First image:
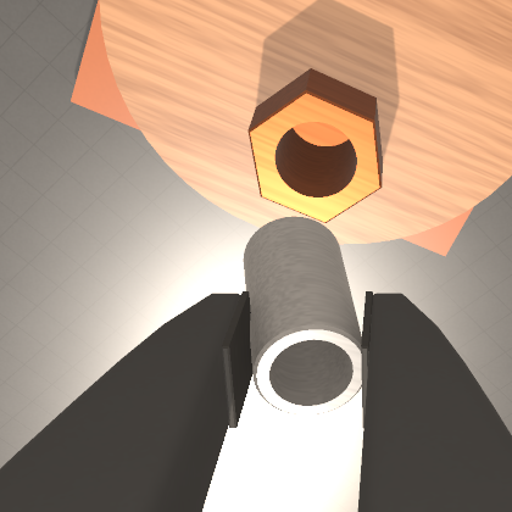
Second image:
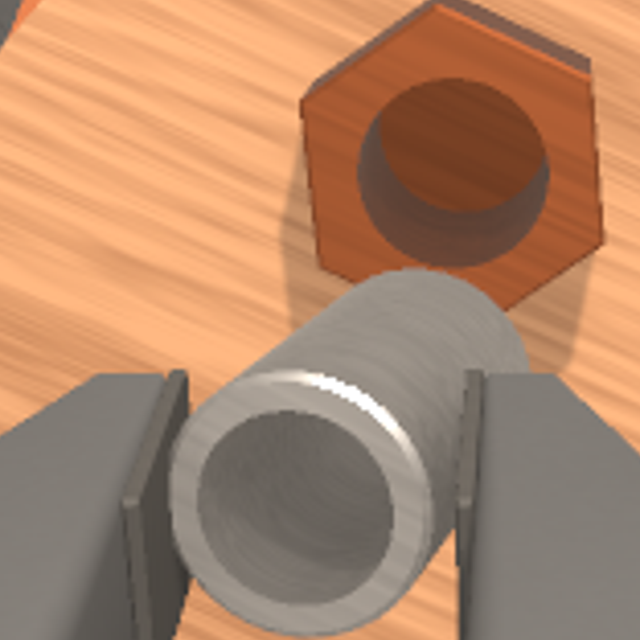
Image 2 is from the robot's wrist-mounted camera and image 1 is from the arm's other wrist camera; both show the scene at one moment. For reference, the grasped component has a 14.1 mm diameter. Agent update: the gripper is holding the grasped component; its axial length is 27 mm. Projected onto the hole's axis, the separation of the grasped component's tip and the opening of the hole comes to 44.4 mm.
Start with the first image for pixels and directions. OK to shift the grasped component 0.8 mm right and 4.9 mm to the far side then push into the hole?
No. Swing the grasped component's back end 10° left, pivoting on its tip. Then make that move, and push it straight in.
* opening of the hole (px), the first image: (316, 160)
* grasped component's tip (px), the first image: (292, 259)
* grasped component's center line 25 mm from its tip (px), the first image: (310, 365)
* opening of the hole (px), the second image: (453, 174)
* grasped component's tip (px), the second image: (419, 381)
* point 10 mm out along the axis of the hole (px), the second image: (447, 198)
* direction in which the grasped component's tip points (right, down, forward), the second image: [0.18, -0.29, 0.94]
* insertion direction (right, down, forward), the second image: [0.00, -0.31, 0.95]
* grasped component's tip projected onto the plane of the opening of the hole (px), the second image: (451, 235)
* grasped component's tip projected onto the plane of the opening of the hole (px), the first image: (315, 135)
